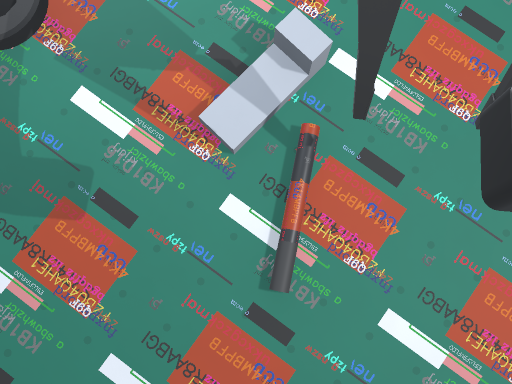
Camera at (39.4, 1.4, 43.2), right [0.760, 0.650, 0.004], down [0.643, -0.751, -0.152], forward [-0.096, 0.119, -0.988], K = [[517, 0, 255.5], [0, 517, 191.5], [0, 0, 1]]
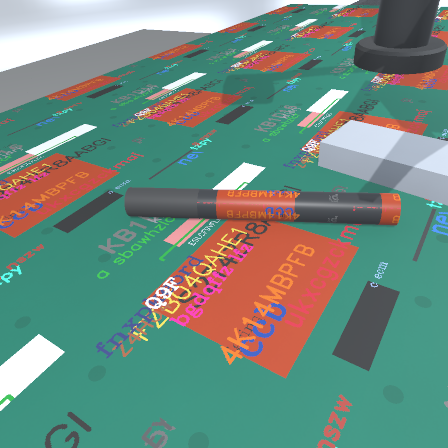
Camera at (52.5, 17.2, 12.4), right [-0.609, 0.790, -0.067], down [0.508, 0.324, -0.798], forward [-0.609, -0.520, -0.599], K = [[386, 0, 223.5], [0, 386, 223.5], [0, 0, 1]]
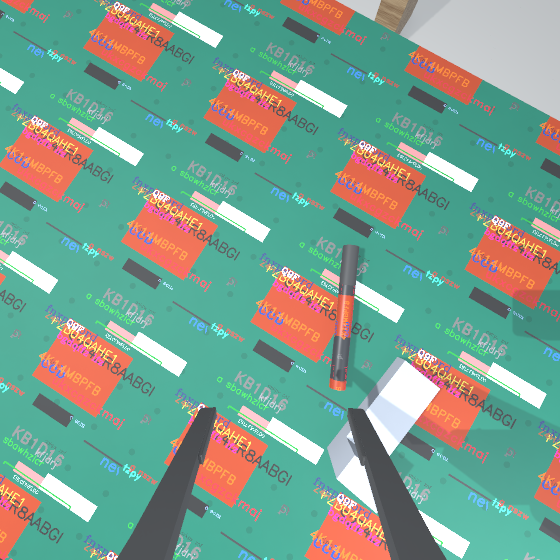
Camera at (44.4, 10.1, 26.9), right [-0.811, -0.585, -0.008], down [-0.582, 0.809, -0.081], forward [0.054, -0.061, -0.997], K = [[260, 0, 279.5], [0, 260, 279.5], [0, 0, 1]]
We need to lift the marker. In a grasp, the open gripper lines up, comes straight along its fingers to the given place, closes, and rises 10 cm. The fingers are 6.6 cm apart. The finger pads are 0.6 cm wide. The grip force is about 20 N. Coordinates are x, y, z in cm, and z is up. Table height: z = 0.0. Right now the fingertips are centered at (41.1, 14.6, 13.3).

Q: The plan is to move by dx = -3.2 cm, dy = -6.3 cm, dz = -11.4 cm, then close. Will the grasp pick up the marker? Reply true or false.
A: false

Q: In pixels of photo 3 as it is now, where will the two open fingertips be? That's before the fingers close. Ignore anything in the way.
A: (313, 325) and (383, 325)

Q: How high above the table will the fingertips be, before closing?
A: 1.9 cm

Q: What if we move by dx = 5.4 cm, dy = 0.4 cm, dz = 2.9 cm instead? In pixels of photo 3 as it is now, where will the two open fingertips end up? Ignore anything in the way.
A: (84, 368) and (247, 369)

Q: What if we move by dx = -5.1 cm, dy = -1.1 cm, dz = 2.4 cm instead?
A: (317, 489) and (480, 490)

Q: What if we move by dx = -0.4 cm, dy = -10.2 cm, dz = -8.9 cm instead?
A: (316, 272) and (393, 272)

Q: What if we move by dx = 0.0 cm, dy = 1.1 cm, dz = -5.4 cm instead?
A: (226, 392) and (319, 392)

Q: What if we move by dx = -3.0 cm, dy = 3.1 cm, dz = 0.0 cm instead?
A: (227, 499) and (361, 500)

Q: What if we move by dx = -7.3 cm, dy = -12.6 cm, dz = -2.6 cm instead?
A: (443, 294) and (550, 294)

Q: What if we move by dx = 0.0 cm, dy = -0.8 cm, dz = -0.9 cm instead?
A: (229, 392) and (351, 392)

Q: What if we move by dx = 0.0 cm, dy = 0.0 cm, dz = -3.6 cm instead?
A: (230, 387) and (333, 387)
